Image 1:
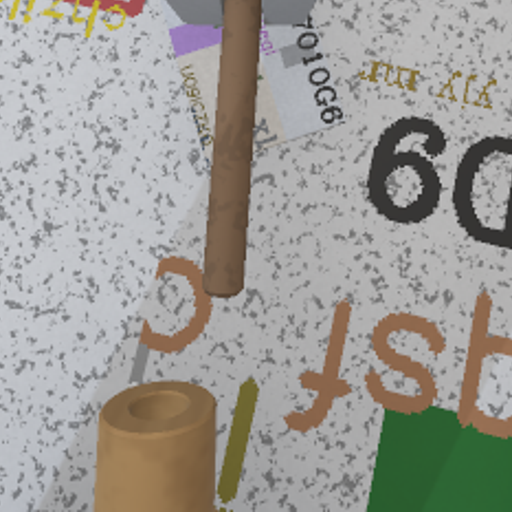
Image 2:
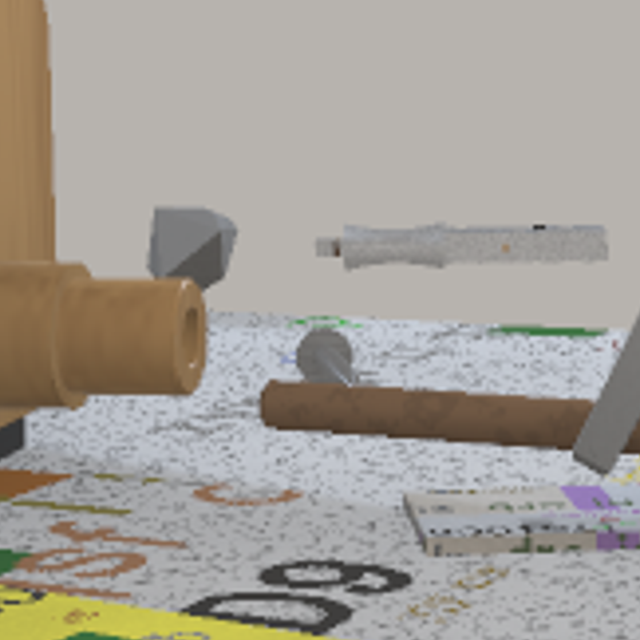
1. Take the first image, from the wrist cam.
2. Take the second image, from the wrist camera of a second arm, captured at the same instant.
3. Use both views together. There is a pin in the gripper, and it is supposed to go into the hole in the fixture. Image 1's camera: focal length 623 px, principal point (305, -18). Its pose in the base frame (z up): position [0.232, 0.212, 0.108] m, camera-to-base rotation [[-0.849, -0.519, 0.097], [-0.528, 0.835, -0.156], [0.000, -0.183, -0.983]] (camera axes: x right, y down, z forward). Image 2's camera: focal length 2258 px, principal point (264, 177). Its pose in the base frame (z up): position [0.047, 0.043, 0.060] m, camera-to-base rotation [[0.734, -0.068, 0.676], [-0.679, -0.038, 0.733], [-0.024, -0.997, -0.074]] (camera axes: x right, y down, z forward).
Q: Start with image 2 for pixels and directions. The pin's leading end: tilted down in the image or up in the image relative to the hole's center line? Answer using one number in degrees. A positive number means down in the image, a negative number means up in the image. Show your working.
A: Leading end at (264, 404)
30 mm back along its center line: (510, 420)
If it were straight, that would be at (512, 409)
The difference has a component of 10.4 px down in the image
At about 8.64 px/mm, that's 10.4 / 8.64 = 1.2 mm
Its tail end leans asin(1.2 / 30) = 2° that way, so its leading end points up in the image
So: -2
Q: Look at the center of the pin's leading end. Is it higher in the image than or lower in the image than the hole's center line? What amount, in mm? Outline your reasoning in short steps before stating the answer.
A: Leading end at (264, 404), hole at (191, 337)
Gap along the axis ≈ 11.2 mm
Pushed straight in, it lands at (176, 401)
Its miss has a component of 64.7 px down in the image
Scale that way ≈ 8.17 px/mm
Offset = 64.7 / 8.17 = 7.9 mm
So: Lower, 7.9 mm
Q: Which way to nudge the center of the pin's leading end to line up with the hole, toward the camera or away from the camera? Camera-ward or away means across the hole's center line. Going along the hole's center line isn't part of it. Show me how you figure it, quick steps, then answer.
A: Image 2: leading end at (264, 404), hole at (191, 337)
Image 1: leading end at (222, 293), hole at (159, 404)
Let g be the gap along the axis, d the offset away from image 2's camera, and s the offset downward in image 2
s ≈ 7.9 mm
In image 2 it looks 8.9 mm out along the axis: 0.95 g + 0.3 d = 8.9
In image 1 it looks 8.1 mm across the axis (right is positive): -0.93 d + 0.37 s = 8.1
Solving: g = 11.1 mm, d = -5.6 mm
So: Away
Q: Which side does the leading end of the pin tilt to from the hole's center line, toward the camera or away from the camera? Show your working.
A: If it were straight, the pin would be seen about 75° from end-on
It's seen about 72° from end-on
Its tail end leans 75 - 72 = 3° toward the camera, so its leading end points away from the camera
So: Away
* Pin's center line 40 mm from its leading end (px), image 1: (242, 12)
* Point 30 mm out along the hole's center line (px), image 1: (168, 159)
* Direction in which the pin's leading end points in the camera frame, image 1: [-0.05, 0.98, -0.21]
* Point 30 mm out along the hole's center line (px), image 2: (429, 341)
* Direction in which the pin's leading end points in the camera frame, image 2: [-0.95, -0.03, 0.31]
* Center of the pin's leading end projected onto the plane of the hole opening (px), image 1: (220, 380)
